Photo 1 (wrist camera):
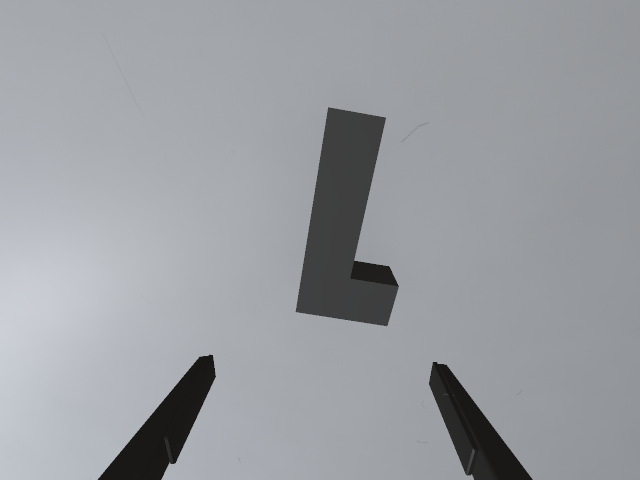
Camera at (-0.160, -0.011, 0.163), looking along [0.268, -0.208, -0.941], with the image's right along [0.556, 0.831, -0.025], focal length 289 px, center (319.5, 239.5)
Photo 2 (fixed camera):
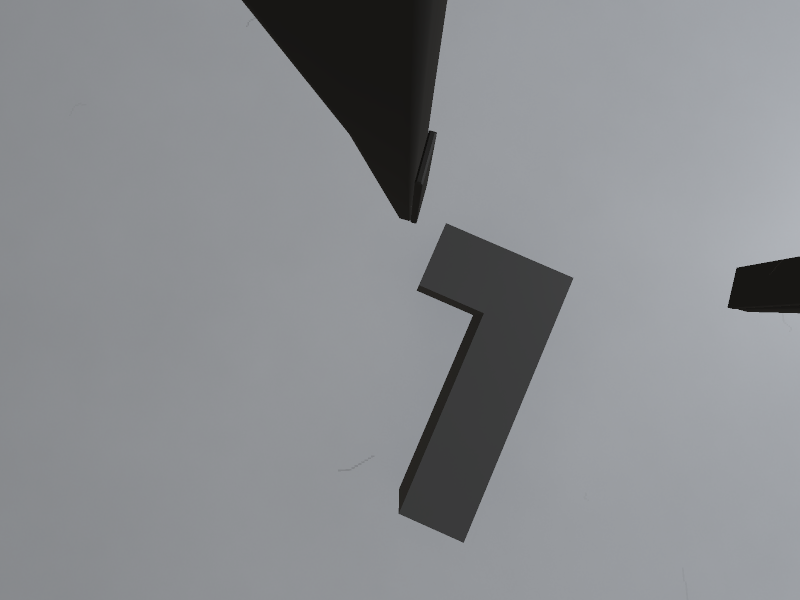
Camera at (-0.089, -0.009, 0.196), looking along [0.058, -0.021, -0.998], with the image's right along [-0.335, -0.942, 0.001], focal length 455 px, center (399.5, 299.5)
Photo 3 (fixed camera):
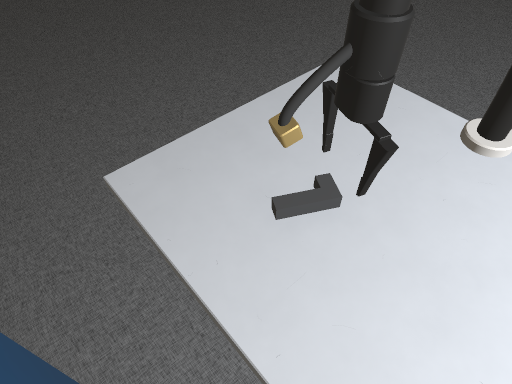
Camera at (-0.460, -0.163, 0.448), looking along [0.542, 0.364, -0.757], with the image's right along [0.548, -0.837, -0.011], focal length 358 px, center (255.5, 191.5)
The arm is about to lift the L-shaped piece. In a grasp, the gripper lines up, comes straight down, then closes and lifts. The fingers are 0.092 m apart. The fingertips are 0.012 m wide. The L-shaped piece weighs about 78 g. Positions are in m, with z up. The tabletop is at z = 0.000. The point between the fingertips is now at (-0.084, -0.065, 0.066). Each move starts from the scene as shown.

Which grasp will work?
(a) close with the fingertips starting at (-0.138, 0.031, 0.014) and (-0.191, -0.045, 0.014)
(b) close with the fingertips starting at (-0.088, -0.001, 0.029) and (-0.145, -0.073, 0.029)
(a)

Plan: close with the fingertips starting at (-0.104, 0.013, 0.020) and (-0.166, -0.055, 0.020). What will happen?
It's held firmly, and lifts cleanly.

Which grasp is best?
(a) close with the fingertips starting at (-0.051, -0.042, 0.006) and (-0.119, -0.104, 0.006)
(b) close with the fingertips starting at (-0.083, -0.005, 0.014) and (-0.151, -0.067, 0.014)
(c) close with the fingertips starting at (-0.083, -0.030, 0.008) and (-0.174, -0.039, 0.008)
(b)

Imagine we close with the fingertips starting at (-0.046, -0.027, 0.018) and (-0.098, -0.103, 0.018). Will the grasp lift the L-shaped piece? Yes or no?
No

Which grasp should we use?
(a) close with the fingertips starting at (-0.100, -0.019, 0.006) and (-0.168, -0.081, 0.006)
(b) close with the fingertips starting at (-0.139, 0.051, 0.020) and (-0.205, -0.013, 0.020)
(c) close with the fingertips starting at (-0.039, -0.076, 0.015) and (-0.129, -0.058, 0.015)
(a)

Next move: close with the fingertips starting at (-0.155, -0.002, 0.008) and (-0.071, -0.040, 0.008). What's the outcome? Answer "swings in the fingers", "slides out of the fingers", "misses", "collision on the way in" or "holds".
collision on the way in

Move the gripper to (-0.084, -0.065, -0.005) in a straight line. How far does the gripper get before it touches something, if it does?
About 0.066 m
